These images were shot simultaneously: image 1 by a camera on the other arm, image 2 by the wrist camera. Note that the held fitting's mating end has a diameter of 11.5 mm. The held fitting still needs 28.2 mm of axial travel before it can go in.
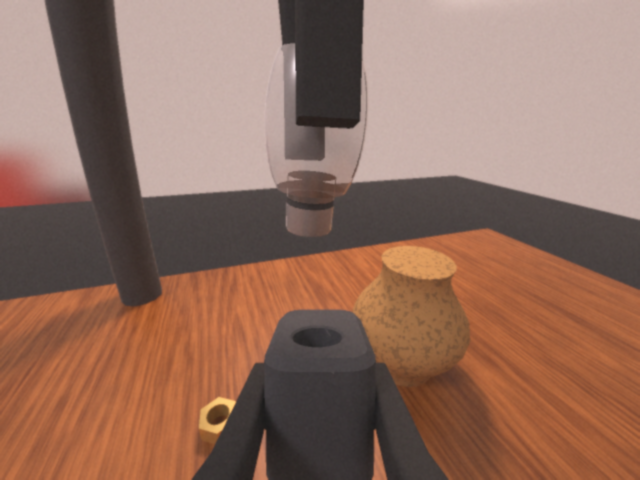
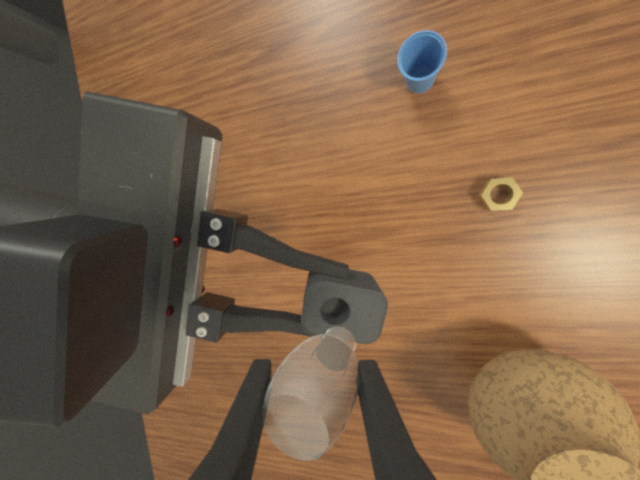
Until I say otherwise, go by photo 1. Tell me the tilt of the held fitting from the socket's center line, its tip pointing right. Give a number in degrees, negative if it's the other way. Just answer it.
-4
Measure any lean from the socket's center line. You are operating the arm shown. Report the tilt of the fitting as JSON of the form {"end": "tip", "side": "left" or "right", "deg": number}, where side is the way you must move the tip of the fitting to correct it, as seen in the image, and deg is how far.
{"end": "tip", "side": "right", "deg": 4}
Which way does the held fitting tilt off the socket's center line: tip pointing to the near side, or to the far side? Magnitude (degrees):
Far side, 20 degrees
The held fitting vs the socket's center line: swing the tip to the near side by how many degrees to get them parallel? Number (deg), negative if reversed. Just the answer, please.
20
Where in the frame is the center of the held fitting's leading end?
(308, 228)
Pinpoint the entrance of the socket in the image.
(317, 335)
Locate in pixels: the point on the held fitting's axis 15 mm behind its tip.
(312, 168)
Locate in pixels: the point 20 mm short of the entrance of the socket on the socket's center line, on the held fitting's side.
(317, 260)
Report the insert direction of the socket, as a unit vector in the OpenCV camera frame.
[0.00, 1.00, 0.08]
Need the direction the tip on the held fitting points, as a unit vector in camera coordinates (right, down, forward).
[-0.08, 0.91, 0.41]
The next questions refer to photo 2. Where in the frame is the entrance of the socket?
(335, 312)
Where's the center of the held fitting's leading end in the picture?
(340, 341)
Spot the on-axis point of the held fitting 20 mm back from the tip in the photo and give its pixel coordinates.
(320, 377)
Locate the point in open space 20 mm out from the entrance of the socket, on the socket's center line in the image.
(338, 335)
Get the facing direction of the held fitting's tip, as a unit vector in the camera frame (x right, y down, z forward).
[0.34, -0.19, 0.92]
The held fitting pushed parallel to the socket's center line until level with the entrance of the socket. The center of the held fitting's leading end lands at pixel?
(335, 307)
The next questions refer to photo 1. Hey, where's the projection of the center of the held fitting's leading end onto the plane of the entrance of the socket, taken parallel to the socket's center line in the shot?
(308, 336)
